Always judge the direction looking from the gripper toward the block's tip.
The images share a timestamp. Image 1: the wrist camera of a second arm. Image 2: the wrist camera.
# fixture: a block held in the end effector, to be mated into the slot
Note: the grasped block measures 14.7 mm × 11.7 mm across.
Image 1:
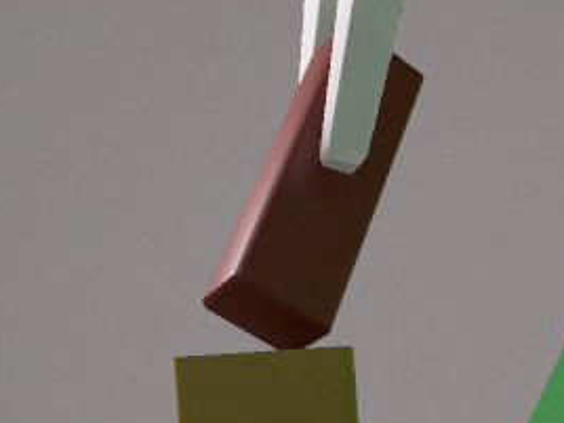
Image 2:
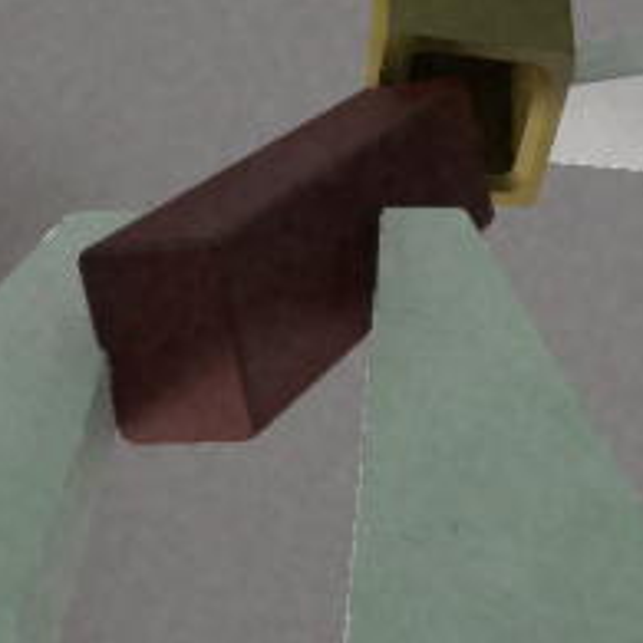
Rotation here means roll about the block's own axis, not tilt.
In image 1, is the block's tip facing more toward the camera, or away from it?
toward
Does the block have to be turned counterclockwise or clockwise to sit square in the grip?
clockwise
